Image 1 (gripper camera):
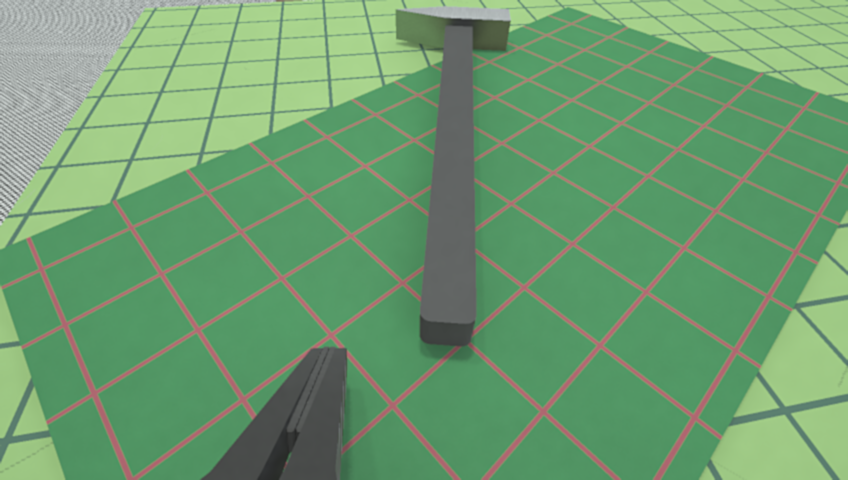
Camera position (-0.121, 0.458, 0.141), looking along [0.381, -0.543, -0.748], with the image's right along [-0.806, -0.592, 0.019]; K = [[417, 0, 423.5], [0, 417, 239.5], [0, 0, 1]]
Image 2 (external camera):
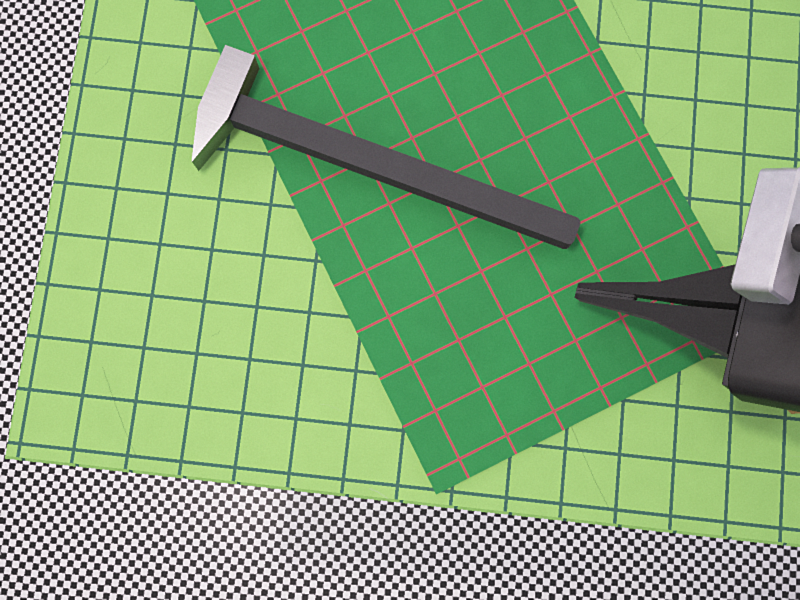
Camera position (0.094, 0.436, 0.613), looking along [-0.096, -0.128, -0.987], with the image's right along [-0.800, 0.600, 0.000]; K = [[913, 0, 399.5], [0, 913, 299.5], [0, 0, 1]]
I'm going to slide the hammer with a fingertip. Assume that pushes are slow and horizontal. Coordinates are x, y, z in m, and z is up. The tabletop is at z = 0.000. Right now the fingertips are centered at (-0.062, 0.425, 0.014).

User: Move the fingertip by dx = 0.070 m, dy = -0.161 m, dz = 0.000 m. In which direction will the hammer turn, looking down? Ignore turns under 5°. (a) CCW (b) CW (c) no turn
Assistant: c

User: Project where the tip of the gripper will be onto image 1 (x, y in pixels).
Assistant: (438, 88)

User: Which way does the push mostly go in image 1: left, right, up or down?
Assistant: up

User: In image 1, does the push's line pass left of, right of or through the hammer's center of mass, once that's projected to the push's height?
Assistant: Through it

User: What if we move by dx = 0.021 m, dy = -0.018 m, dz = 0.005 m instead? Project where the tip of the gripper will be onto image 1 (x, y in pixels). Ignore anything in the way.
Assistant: (320, 278)

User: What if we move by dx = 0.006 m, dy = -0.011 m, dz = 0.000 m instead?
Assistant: (342, 321)

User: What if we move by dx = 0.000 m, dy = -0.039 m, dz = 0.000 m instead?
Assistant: (404, 277)
